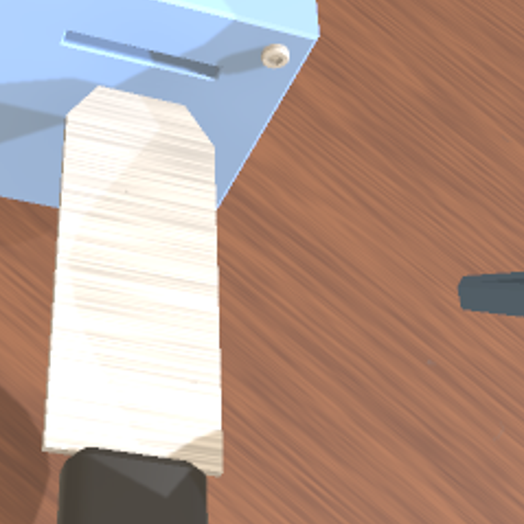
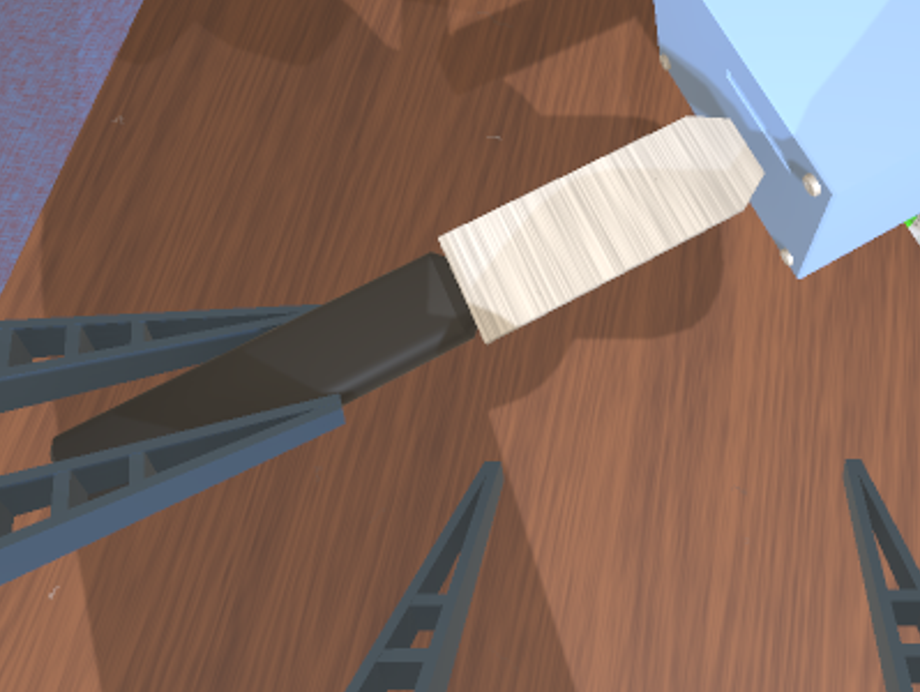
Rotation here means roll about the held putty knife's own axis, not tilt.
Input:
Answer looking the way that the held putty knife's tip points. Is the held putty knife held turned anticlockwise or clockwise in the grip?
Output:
Clockwise

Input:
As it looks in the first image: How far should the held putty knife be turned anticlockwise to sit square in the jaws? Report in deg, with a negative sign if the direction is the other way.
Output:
18

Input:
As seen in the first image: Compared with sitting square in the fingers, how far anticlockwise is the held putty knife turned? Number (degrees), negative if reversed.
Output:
-18
